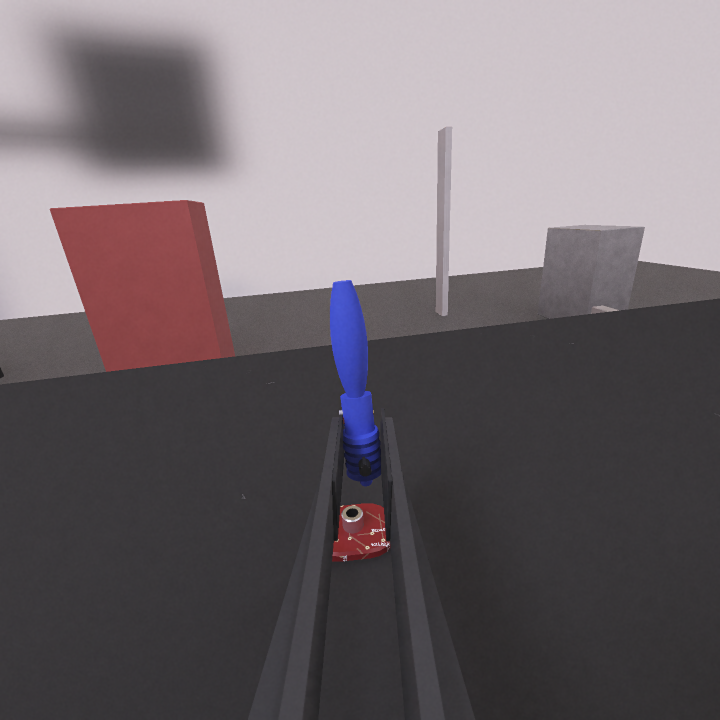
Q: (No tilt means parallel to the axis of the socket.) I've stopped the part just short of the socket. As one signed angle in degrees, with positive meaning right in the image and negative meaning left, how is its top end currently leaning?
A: -2°
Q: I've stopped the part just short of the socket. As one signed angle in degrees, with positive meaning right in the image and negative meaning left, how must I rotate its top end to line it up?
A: 2°
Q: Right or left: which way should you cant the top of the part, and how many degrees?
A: Right, 2 degrees
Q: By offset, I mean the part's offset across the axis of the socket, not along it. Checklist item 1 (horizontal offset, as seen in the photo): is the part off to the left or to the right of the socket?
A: Right
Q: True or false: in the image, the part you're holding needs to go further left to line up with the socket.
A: True
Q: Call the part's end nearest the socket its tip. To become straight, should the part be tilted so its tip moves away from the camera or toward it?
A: It should be tilted so its tip moves away from the camera.
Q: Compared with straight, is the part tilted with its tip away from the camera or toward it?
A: It's tilted with its tip toward the camera.
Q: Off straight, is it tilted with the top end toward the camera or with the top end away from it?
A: Top away
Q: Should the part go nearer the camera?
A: No
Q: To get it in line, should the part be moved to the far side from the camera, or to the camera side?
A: To the far side from the camera, 8 mm.
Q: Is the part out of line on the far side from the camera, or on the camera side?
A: On the camera side, 8 mm.
